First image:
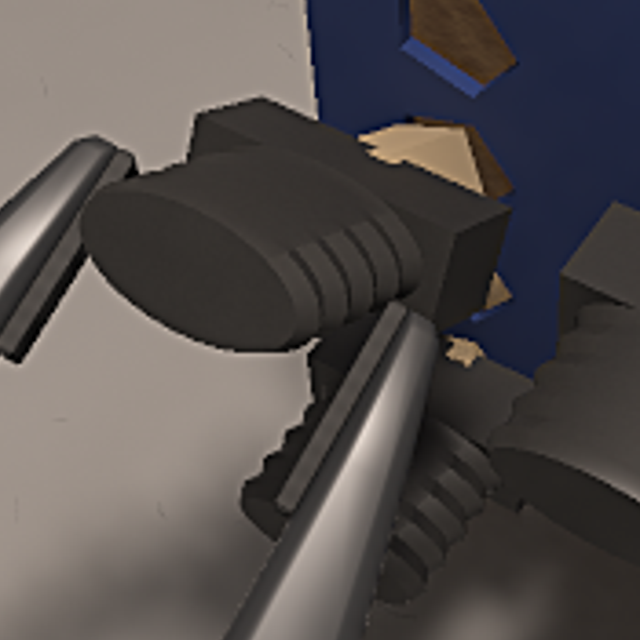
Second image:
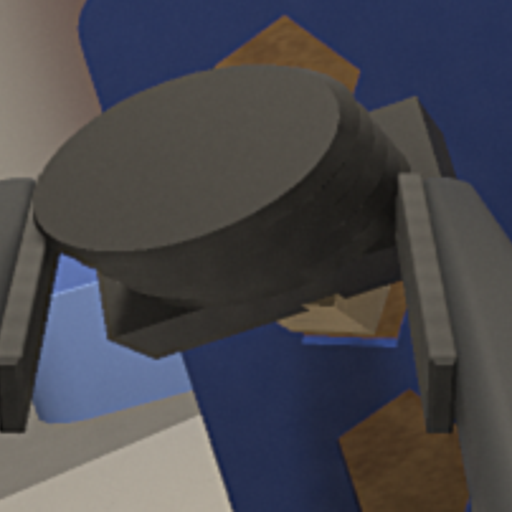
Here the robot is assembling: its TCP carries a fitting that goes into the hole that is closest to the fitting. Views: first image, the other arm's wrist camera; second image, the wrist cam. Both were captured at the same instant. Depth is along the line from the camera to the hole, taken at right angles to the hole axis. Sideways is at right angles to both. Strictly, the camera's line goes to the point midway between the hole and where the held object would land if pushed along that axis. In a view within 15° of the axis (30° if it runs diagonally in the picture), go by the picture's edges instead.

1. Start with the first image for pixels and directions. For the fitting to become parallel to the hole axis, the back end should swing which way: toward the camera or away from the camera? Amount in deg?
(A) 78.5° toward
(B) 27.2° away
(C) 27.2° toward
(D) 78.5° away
B
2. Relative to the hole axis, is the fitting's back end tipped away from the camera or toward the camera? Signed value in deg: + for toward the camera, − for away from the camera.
27.2
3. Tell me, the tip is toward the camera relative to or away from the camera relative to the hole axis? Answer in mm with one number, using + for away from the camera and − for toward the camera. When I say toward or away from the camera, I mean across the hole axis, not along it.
-2.2
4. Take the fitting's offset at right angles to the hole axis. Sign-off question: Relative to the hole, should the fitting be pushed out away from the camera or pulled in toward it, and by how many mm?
Out away from the camera, 2.2 mm
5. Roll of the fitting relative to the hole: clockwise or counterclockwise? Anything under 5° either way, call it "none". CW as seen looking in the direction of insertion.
none
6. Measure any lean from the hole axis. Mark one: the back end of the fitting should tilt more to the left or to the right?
right
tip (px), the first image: [435, 175]
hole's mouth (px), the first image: [455, 165]
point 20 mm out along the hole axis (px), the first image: [373, 261]
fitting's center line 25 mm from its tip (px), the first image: [332, 214]
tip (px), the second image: [338, 274]
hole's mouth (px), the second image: [347, 280]
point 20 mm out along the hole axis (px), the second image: [335, 341]
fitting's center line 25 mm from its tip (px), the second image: [277, 228]
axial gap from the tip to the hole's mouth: 4.9 mm
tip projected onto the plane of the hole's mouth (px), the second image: [341, 261]
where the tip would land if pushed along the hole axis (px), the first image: [454, 153]
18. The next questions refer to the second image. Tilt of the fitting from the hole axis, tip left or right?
right
